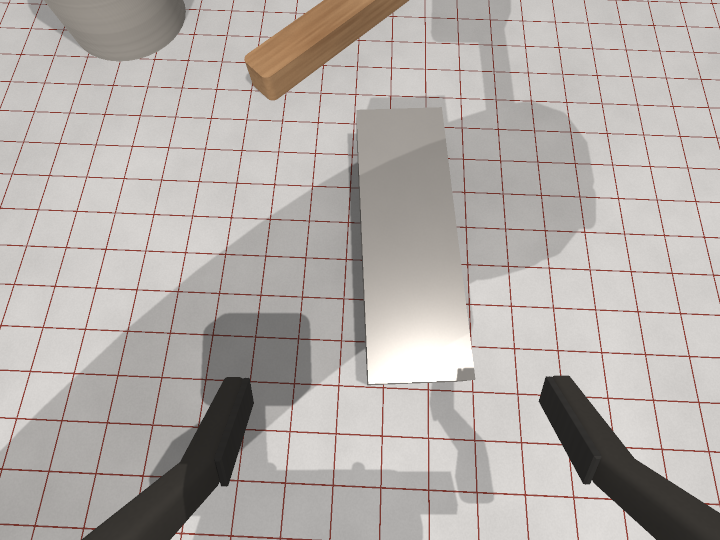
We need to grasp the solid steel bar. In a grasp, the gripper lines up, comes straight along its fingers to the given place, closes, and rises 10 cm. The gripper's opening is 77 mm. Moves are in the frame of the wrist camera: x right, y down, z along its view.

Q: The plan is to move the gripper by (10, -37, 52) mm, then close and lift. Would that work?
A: No

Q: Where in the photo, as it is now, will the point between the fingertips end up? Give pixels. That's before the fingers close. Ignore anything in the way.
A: (409, 257)

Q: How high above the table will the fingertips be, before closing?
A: 37 mm

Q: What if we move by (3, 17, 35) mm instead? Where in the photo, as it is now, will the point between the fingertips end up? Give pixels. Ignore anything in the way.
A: (396, 406)

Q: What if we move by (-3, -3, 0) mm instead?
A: (386, 379)

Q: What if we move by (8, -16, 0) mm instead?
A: (428, 329)

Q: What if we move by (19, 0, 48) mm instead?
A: (435, 351)

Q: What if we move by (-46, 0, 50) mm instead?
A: (268, 350)

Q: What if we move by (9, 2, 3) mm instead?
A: (427, 391)

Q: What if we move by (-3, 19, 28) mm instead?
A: (380, 421)
